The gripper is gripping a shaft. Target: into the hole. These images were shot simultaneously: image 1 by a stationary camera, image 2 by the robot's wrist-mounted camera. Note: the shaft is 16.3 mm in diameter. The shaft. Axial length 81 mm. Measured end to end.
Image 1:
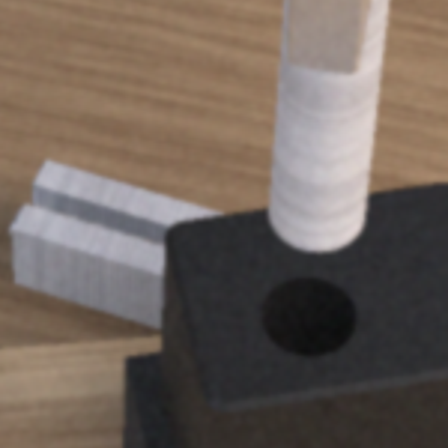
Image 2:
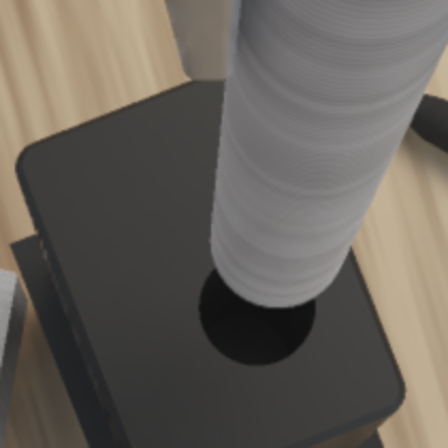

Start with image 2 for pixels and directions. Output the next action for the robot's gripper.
It's lined up and straight, so slide it straight in.
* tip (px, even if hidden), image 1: (316, 220)
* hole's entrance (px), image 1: (308, 316)
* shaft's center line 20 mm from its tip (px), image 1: (322, 148)
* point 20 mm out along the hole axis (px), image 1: (315, 251)
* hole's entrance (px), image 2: (257, 307)
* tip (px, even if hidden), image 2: (276, 244)
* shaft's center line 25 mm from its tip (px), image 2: (299, 162)
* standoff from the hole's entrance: 29.1 mm
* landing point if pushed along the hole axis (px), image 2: (258, 310)
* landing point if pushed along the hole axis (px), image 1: (306, 316)
